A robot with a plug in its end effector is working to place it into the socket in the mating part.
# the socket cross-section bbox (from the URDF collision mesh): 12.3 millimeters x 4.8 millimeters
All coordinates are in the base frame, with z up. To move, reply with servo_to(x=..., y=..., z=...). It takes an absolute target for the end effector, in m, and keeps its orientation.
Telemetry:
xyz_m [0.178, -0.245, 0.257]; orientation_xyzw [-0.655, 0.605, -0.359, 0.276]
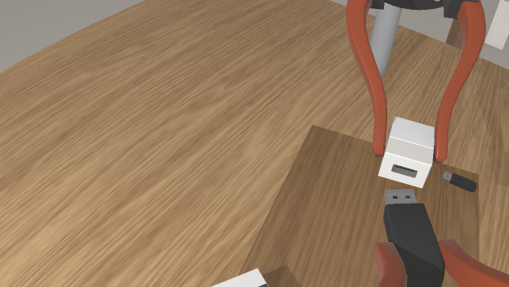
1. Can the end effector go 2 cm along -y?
servo_to(x=0.178, y=-0.265, z=0.257)
